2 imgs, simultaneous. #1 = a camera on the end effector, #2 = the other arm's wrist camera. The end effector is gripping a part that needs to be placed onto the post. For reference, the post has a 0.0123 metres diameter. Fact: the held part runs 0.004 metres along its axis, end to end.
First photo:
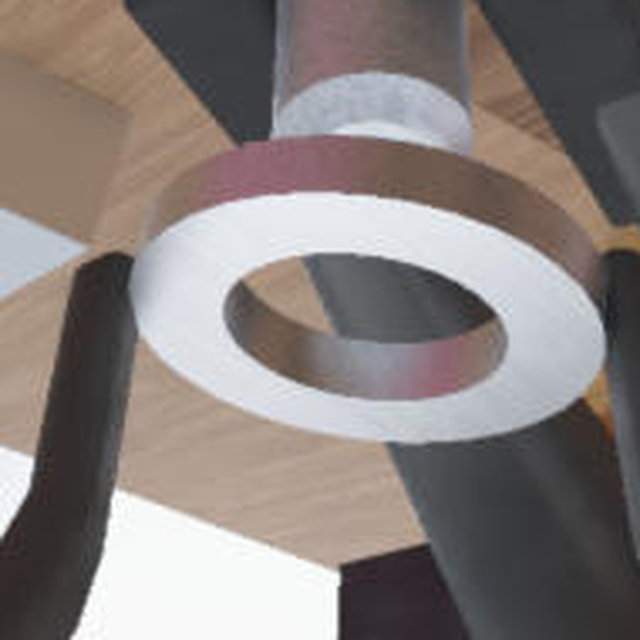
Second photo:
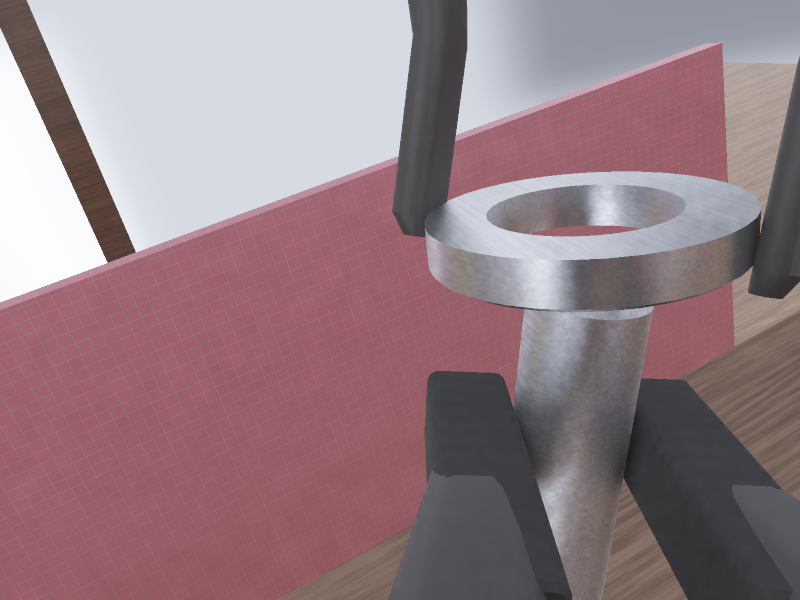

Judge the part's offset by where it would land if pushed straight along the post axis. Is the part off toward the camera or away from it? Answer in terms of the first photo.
away
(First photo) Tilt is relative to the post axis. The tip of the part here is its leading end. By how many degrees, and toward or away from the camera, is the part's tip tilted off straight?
5 degrees, toward the camera.
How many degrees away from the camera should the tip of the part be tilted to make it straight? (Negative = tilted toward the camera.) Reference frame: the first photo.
5°
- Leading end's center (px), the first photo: (373,272)
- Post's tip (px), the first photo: (373,168)
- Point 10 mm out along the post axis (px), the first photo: (374,305)
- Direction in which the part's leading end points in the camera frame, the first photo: [0.11, -0.78, 0.61]
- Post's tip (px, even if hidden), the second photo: (591,277)
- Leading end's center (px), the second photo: (583,252)
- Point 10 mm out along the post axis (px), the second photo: (606,175)
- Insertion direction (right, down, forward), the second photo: [-0.04, 0.94, 0.34]
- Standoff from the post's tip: 3.8 mm
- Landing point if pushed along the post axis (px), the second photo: (578,292)
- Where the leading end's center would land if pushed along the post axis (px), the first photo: (372,223)
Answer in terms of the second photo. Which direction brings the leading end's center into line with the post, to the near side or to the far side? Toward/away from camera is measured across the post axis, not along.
Far side
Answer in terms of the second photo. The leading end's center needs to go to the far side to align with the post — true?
Yes
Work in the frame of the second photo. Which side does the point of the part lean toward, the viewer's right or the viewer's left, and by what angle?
The viewer's right, 8°
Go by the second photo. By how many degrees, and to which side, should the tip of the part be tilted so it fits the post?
8° to the left
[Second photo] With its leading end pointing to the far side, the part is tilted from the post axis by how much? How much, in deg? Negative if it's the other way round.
4
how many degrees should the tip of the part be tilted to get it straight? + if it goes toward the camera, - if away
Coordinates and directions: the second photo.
+4°
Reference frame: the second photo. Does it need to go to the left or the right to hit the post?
right
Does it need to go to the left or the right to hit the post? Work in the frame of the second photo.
right
